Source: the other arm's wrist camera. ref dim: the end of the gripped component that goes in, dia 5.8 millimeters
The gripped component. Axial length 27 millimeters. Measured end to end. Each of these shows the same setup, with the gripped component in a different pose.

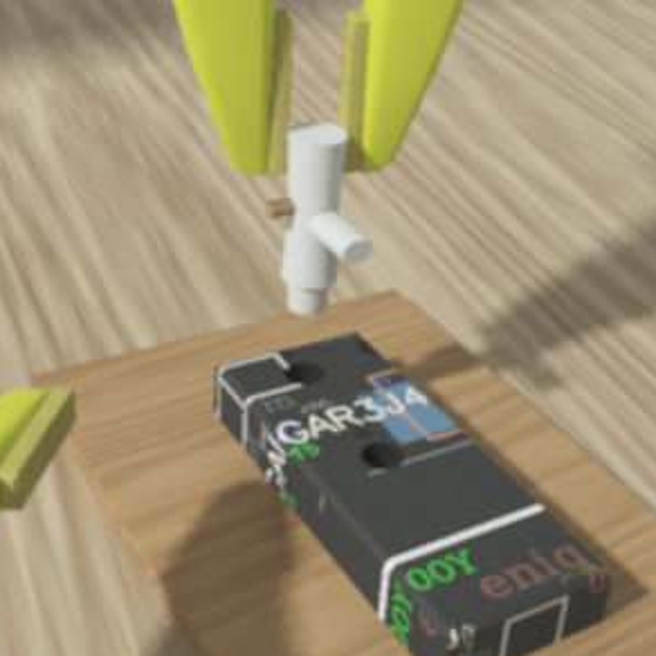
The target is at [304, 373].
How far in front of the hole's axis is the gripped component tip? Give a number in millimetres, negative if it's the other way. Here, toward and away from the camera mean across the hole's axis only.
0.0
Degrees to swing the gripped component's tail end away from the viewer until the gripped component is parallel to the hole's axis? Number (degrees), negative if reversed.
0

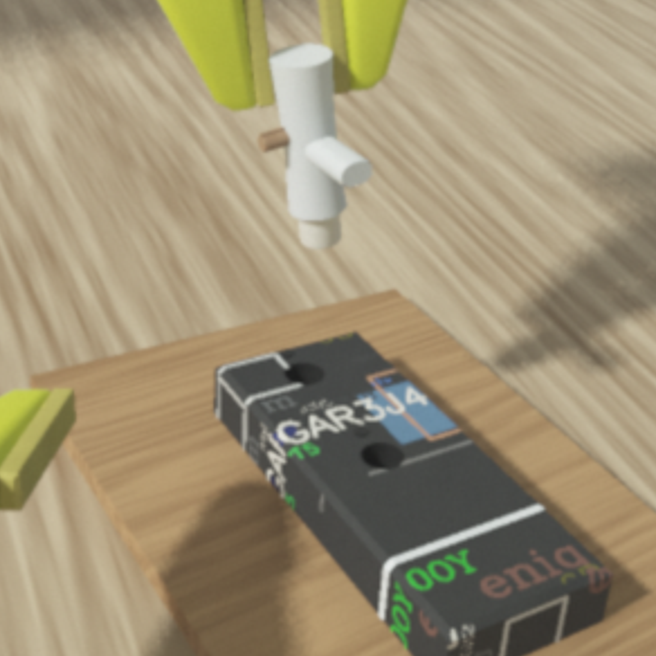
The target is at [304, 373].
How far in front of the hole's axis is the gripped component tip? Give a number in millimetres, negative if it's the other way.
1.5
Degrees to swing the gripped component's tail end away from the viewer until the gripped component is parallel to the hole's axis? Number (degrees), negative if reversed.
2

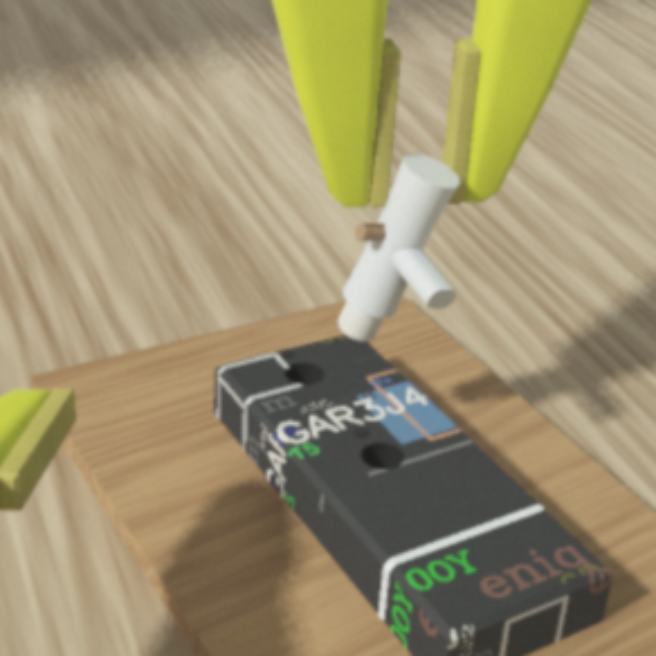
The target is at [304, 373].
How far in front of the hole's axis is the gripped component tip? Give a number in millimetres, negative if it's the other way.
4.6
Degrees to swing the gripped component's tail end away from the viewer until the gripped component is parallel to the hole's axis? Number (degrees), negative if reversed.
2

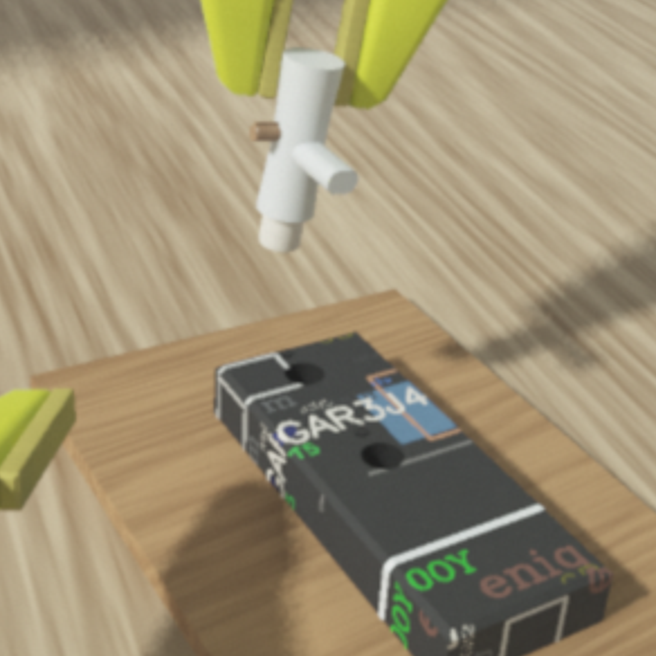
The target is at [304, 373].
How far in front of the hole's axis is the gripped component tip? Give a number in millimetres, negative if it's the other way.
1.4
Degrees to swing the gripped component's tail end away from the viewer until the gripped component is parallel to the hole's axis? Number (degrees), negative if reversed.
-2

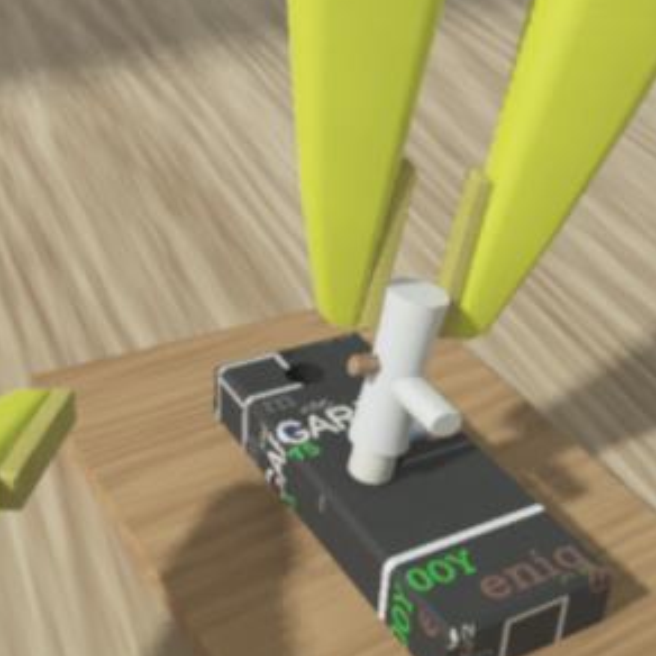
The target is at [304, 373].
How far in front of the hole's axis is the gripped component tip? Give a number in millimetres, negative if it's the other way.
23.5
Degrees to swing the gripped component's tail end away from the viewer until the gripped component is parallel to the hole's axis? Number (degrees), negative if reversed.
-7

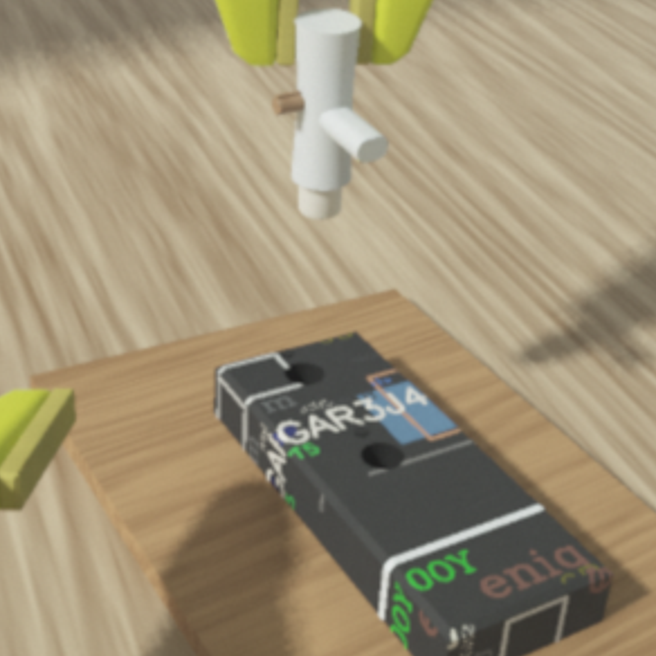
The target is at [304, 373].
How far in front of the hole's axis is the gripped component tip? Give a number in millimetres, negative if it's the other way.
3.1
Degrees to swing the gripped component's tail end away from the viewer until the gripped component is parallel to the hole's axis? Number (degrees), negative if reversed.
4
